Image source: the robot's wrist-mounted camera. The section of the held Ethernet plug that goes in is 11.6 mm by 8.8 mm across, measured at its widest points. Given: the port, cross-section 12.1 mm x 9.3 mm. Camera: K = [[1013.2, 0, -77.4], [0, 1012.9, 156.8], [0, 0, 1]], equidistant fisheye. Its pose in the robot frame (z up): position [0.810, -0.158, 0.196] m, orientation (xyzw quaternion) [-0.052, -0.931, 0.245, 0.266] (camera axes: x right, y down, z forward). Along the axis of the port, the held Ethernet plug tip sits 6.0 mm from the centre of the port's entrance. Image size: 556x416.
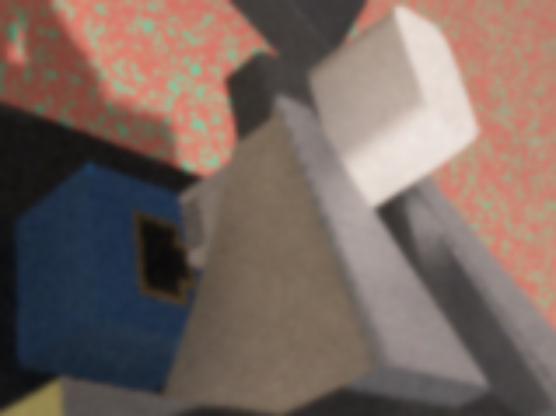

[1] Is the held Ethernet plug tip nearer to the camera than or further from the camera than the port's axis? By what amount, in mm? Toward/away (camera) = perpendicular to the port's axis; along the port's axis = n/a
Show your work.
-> Tip at (200, 235), port at (159, 257)
Gap along the axis ≈ 6.0 mm
Pushed straight in, it lands at (174, 252)
Its miss has a component of 14.9 px further from the camera
Scale that way ≈ 4.26 px/mm
Offset = 14.9 / 4.26 = 3.5 mm
Final answer: Further, 3.5 mm
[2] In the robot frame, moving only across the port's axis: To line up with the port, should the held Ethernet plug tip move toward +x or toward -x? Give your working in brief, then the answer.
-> Move toward the bottom of the picture ≈ -0.6 mm, along [-0.36, 0.93, 0.00]
Move further from the camera ≈ -3.5 mm, along [-0.93, -0.36, 0.00]
x: -0.6 × -0.36 + -3.5 × -0.93 = 3.5 mm
Final answer: +x
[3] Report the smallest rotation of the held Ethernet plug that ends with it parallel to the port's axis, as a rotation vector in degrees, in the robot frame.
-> [0, 0, 0]
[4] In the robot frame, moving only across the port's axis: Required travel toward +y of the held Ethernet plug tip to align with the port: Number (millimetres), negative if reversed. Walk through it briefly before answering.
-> Move toward the bottom of the picture ≈ -0.6 mm, along [-0.36, 0.93, 0.00]
Move further from the camera ≈ -3.5 mm, along [-0.93, -0.36, 0.00]
y: -0.6 × 0.93 + -3.5 × -0.36 = 0.7 mm
Final answer: +0.7
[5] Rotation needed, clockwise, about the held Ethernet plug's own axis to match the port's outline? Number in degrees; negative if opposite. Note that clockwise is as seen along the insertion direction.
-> +2
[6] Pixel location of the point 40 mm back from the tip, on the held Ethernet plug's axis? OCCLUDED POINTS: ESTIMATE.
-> (403, 95)
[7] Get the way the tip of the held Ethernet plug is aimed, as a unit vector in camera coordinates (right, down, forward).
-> [-0.47, 0.48, 0.74]
